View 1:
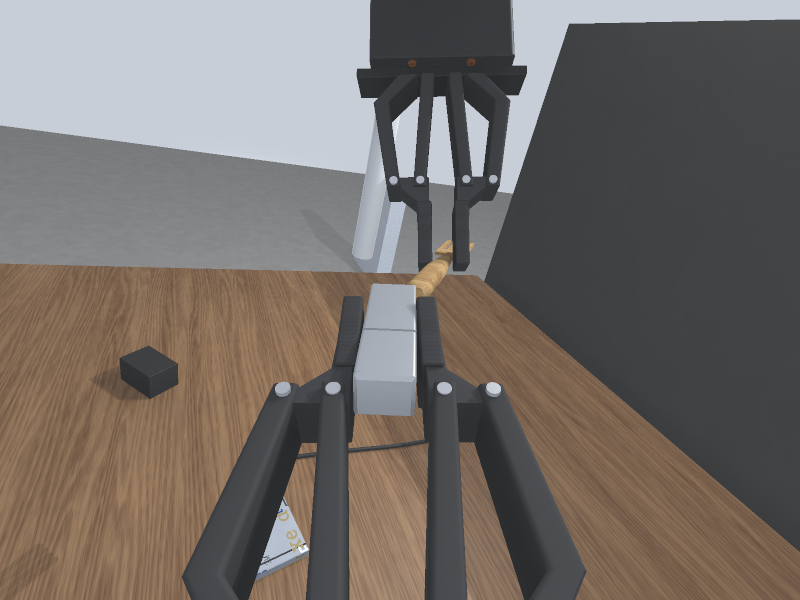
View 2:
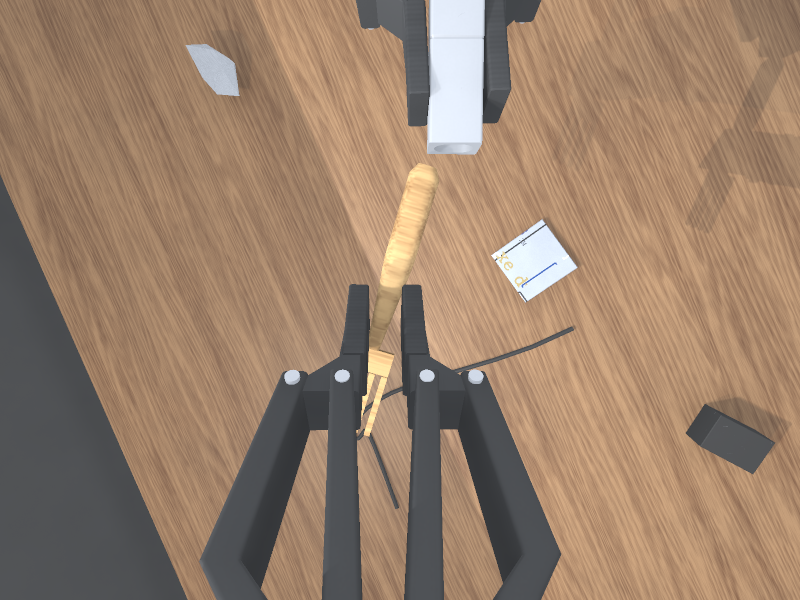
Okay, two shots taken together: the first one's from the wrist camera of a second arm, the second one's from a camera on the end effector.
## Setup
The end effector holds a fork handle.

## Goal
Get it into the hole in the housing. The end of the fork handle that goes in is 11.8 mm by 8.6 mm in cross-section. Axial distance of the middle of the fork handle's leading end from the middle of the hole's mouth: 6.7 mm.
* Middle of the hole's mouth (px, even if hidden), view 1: (393,300)
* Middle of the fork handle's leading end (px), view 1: (415,292)
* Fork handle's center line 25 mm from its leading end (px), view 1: (429,277)
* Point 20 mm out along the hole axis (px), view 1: (395,281)
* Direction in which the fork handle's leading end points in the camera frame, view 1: [-0.30, 0.31, -0.90]
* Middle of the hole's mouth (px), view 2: (453,148)
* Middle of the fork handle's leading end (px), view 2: (427,165)
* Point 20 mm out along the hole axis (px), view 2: (452,202)
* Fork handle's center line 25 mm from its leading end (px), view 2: (408,230)
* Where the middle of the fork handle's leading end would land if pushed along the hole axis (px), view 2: (427,147)
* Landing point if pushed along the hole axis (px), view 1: (415,299)

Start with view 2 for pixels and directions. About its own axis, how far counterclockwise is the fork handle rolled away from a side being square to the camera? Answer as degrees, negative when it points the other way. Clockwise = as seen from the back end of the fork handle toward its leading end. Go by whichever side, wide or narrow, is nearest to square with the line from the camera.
0

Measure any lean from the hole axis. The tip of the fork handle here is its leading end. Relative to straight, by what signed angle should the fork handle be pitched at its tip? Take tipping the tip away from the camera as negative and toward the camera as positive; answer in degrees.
-7°

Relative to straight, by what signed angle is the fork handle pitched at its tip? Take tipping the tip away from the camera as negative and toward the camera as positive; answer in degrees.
+7°

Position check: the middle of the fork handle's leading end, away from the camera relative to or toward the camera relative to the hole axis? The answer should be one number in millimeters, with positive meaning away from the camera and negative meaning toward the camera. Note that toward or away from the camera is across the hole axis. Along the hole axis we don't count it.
-1.6

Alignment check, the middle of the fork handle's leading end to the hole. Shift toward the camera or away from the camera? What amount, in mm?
1.6 mm away

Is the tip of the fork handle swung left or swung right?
It's swung right.

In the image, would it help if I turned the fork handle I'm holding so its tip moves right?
No

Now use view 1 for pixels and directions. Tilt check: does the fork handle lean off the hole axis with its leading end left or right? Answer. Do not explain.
Left

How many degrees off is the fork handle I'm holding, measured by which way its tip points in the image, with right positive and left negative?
-16°
